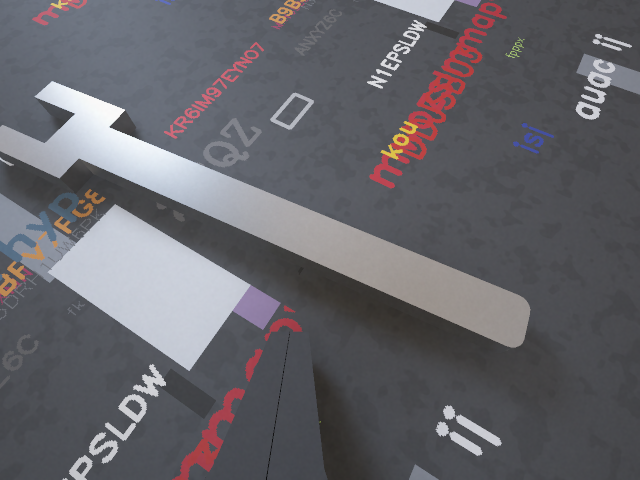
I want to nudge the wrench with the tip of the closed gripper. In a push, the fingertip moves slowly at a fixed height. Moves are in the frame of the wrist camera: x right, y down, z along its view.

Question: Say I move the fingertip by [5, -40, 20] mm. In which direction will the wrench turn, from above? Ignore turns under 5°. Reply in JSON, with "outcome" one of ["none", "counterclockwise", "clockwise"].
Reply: {"outcome": "counterclockwise"}

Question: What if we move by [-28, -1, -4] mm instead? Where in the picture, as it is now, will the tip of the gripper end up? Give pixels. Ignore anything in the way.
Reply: [197, 339]
